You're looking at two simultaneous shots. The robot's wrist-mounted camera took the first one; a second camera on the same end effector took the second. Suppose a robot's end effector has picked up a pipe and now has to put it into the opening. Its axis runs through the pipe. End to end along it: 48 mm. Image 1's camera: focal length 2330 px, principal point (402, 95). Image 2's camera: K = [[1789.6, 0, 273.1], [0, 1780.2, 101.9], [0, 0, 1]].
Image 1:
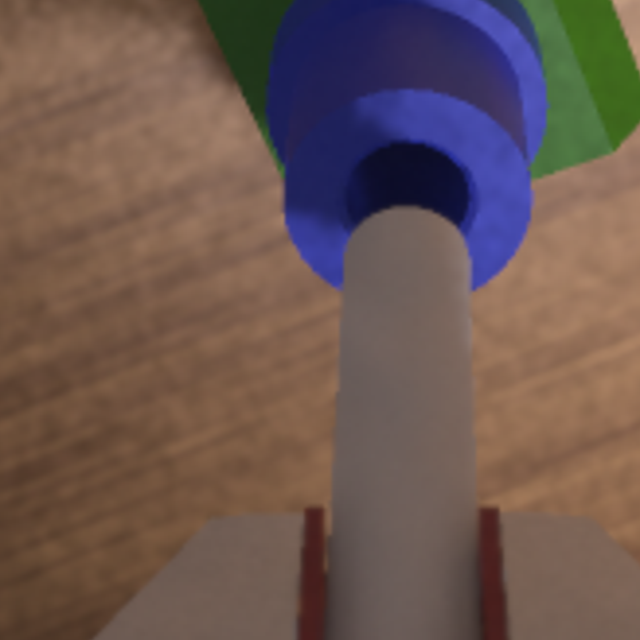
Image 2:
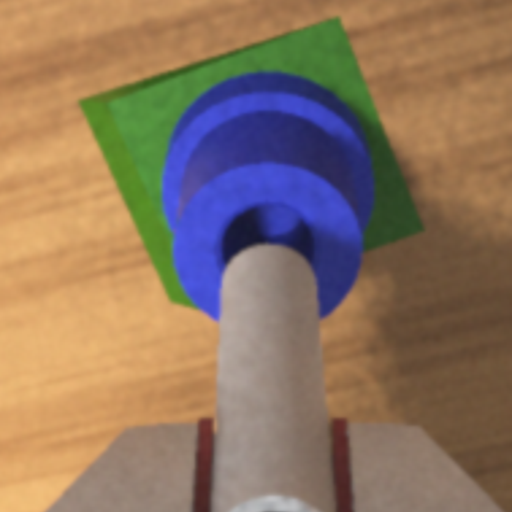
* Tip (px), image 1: (406, 260)
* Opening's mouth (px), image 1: (407, 201)
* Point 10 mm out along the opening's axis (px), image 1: (407, 269)
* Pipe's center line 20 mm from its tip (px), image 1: (404, 431)
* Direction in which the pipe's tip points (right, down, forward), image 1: [0.01, -0.49, 0.87]
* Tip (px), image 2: (268, 288)
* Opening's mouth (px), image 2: (267, 250)
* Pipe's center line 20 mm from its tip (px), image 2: (270, 379)
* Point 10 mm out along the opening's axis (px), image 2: (267, 294)
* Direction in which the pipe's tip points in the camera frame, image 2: [-0.01, -0.28, 0.96]
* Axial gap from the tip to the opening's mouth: 8.8 mm
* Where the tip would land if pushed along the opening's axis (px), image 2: (269, 250)
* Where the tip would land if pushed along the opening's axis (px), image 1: (406, 201)
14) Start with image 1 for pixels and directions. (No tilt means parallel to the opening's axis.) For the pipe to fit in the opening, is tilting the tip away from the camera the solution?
Yes
